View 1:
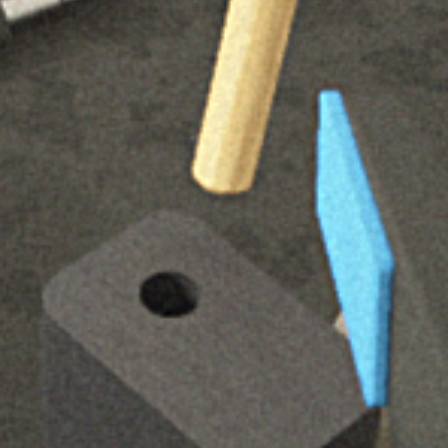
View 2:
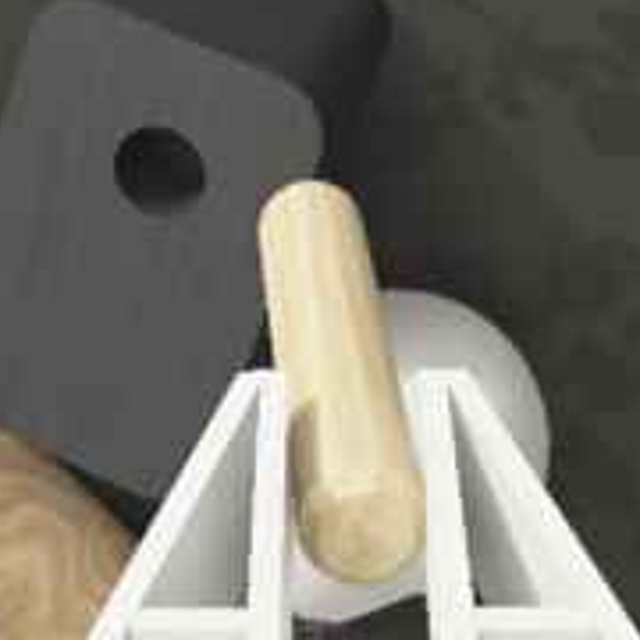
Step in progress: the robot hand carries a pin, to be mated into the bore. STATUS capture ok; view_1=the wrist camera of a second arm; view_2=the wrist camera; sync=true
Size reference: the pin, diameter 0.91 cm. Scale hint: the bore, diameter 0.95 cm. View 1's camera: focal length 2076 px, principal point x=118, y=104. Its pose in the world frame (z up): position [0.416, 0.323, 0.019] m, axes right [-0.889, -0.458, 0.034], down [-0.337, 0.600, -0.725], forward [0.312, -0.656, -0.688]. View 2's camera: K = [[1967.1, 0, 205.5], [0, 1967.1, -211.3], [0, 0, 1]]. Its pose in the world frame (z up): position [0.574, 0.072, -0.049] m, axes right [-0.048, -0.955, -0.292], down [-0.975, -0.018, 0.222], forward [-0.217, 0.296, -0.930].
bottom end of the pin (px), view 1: x=221, y=183
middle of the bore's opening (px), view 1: x=169, y=294
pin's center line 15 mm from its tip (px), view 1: x=241, y=97
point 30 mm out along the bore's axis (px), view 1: x=180, y=153
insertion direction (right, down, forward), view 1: [-0.03, 0.73, 0.69]
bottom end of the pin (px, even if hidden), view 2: x=309, y=223
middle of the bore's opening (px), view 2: x=159, y=172
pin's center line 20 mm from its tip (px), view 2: x=329, y=331
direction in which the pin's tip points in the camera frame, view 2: [-0.03, -0.22, 0.98]
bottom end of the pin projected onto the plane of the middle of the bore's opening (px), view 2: x=331, y=184
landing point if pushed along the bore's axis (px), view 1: x=217, y=221
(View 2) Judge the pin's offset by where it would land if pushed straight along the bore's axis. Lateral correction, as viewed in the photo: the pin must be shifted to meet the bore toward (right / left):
Left
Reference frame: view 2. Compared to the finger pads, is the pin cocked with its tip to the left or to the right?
left
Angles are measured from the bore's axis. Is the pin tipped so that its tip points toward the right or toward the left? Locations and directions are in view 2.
Its tip points toward the left.
